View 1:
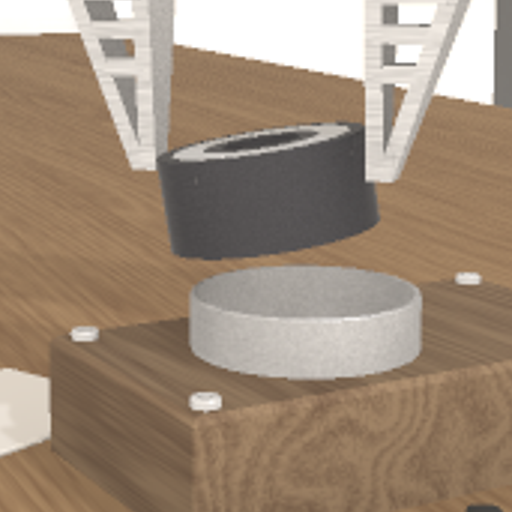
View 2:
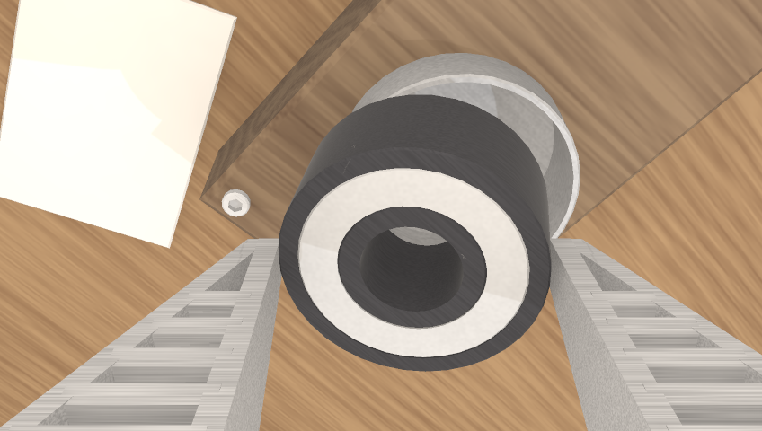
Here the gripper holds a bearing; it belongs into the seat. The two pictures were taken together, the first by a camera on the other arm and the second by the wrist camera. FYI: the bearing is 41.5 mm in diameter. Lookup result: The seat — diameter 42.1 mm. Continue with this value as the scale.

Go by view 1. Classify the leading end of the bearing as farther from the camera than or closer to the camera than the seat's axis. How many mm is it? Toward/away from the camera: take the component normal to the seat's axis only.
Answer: 4.2 mm farther

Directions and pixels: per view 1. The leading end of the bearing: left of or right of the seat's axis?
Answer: Left

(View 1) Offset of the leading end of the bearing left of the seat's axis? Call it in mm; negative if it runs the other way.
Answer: 5.9

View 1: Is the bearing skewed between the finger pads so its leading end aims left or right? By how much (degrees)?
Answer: 8.9° right

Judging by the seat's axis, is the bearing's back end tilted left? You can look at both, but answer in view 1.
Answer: Yes

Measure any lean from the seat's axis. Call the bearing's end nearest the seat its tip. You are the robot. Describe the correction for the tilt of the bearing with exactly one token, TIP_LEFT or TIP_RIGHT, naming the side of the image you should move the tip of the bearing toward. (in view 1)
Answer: TIP_LEFT
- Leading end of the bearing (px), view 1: [275, 233]
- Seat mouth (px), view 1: [305, 290]
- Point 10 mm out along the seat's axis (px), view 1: [305, 239]
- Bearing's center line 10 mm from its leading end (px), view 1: [267, 183]
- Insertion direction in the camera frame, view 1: [0.00, 0.99, 0.14]
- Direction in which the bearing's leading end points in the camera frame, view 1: [0.16, 0.98, 0.12]
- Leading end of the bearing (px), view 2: [423, 207]
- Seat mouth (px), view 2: [457, 190]
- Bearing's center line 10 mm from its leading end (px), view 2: [417, 239]
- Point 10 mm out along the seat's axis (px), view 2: [463, 218]
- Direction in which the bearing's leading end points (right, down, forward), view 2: [0.16, -0.53, 0.83]
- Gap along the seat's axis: 10.3 mm
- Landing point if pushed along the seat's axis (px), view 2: [420, 178]
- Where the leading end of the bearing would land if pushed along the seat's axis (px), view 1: [275, 285]
